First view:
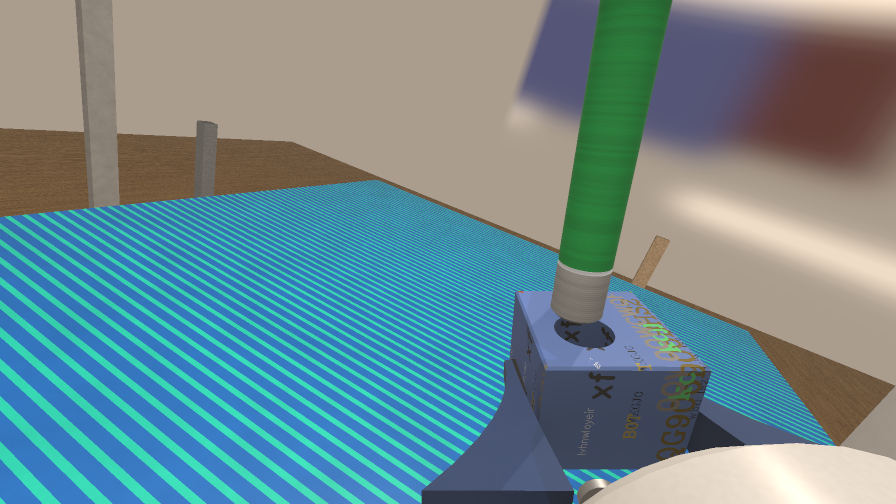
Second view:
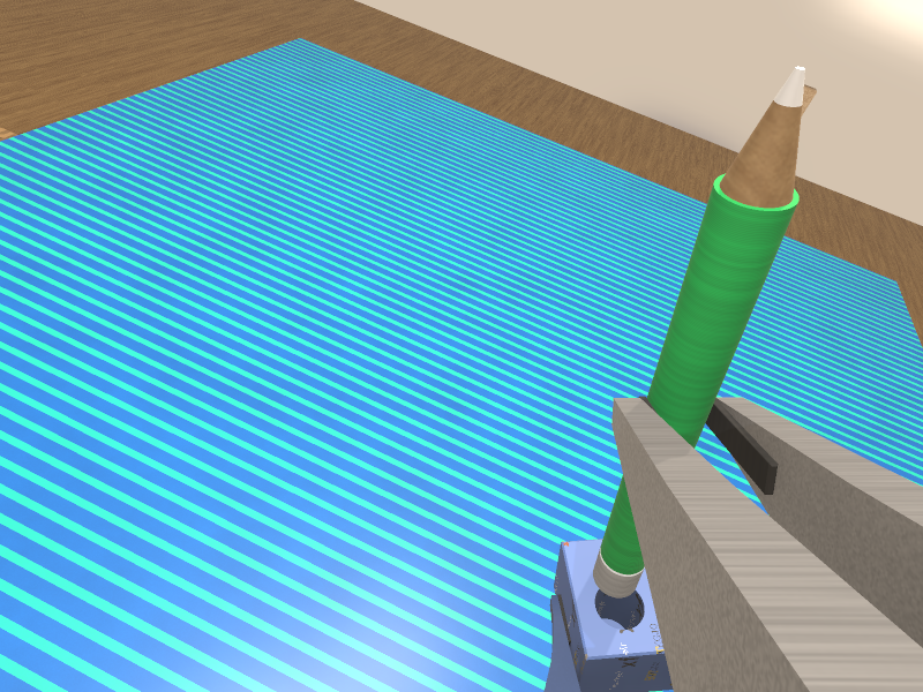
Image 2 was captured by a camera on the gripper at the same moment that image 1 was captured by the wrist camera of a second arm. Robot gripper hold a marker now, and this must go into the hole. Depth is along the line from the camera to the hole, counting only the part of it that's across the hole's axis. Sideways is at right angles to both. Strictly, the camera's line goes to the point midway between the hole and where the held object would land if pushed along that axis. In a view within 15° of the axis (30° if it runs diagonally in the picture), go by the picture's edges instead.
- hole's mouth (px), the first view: (583, 330)
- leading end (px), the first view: (575, 312)
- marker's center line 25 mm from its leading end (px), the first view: (594, 215)
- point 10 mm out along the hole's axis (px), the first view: (590, 291)
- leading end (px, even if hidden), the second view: (614, 578)
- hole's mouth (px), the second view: (619, 605)
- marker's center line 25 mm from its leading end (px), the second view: (631, 530)
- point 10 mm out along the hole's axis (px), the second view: (625, 587)
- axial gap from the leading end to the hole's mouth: 0 mm
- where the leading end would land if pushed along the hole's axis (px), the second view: (614, 578)
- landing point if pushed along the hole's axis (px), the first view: (575, 313)
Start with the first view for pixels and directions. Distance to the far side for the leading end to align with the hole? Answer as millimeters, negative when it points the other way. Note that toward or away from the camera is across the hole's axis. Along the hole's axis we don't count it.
-7
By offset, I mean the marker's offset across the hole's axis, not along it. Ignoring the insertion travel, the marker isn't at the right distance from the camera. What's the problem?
It's too far from the camera.
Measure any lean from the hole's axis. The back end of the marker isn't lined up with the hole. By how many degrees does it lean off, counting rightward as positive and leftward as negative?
+1.7°
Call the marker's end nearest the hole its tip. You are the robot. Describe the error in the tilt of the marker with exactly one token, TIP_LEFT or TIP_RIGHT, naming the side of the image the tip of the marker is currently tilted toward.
TIP_LEFT
